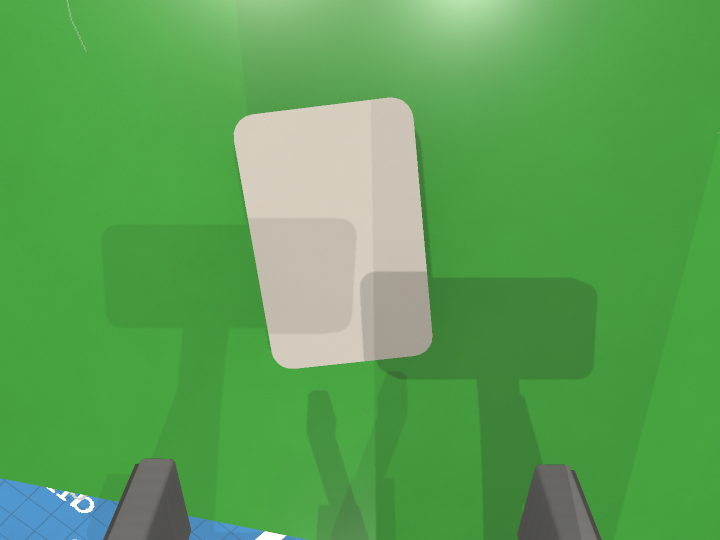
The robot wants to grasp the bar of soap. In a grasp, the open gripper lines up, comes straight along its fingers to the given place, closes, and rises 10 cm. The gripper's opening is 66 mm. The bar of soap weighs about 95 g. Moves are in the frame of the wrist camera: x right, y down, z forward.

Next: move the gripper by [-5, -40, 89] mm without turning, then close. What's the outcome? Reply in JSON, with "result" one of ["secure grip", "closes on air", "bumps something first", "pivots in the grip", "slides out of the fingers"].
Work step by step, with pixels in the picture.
Open fingertips: [248, 281] and [434, 284]
Their height above the table: 13 mm
Way in: clear.
The fingers overlap it by 16 mm from their tips.
Width at the pads: 57 mm
Once gripped, the pads press on it about 5° from head-on.
Weight: about 95 g
Center of mass: [339, 234]
The pads can hold that.
Answer: {"result": "secure grip"}

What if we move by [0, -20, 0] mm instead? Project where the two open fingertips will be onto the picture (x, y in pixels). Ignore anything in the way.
[184, 393] and [525, 398]

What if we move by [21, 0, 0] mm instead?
[290, 495] and [631, 500]

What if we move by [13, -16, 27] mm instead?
[275, 386] and [547, 390]

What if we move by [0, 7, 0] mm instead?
[184, 530] and [525, 535]

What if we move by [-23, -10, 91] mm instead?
[201, 364] and [385, 367]
